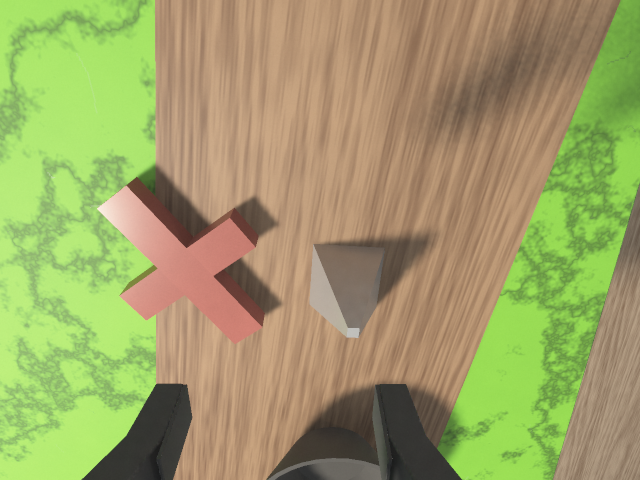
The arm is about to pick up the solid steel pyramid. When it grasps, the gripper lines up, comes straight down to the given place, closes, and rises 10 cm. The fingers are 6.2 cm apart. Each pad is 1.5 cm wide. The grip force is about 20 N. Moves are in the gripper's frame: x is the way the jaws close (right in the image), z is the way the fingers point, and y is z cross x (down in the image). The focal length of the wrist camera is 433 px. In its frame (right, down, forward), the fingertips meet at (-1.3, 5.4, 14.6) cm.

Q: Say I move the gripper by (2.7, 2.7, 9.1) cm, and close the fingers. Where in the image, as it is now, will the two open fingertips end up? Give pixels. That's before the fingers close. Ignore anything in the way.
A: (287, 310) and (398, 310)

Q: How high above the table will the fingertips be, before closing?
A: 3.7 cm

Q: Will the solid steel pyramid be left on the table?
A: No.

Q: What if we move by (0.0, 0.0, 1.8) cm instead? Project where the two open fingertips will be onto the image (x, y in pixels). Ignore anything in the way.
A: (202, 363) and (367, 364)

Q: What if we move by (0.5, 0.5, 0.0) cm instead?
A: (206, 411) and (387, 411)

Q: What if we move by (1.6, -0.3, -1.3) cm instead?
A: (231, 424) and (432, 424)
